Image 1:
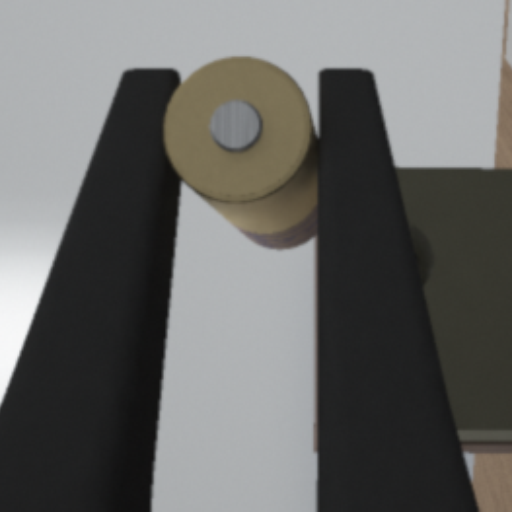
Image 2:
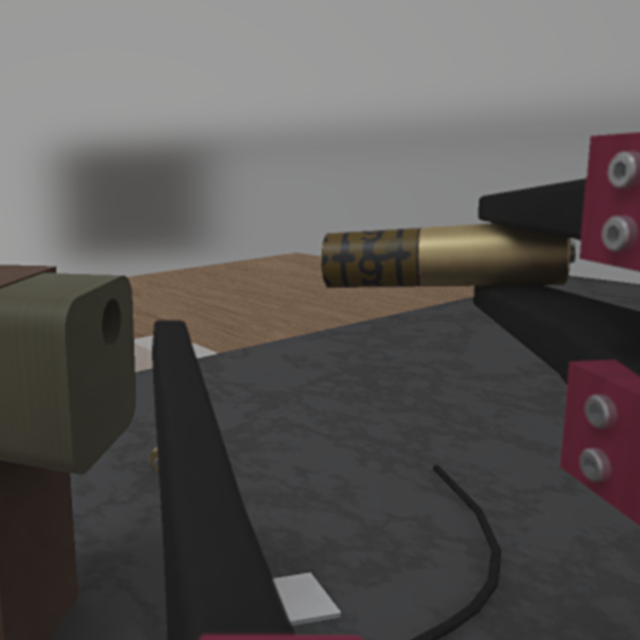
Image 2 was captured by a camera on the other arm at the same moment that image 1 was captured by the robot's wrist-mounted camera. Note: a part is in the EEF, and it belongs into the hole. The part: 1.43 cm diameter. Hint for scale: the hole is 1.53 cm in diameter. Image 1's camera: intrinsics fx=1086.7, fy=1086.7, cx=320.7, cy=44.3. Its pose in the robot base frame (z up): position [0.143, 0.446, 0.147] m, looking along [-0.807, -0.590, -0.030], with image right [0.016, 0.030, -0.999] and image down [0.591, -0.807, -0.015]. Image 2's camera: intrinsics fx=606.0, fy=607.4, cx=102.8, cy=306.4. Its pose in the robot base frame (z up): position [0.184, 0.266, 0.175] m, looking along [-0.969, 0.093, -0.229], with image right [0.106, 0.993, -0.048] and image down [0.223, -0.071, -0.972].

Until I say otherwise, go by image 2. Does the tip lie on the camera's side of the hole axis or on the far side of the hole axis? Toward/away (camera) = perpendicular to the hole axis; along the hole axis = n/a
Camera's side
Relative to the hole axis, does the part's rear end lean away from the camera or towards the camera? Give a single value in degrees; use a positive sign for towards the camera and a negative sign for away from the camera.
9
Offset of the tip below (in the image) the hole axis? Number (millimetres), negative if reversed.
-20.4
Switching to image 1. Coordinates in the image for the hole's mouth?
[395, 258]
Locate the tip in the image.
[281, 198]
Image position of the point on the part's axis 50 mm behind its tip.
[237, 127]
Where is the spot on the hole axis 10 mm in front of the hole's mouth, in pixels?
[400, 246]
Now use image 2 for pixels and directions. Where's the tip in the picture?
[326, 260]
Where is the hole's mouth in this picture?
[111, 322]
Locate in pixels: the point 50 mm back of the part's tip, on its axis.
[567, 251]
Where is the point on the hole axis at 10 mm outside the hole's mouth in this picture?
[140, 324]
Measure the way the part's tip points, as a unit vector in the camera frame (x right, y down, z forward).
[-0.84, 0.00, 0.54]
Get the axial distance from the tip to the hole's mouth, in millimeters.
64.8 mm
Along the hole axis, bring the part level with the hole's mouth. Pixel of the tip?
[100, 256]
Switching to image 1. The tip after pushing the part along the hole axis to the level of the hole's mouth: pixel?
[281, 288]
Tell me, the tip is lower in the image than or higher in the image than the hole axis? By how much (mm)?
Lower, 6.1 mm
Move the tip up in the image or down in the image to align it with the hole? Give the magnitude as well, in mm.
Up, 6.1 mm
